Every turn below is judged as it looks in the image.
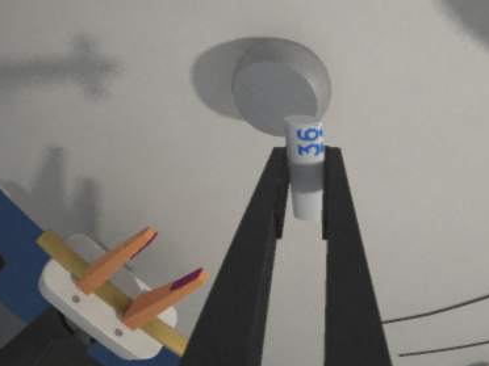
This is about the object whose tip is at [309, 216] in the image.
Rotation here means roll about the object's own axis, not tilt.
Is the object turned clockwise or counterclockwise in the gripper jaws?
Clockwise

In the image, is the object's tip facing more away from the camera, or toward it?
Away

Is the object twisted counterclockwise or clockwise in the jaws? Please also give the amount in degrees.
Clockwise, 10°
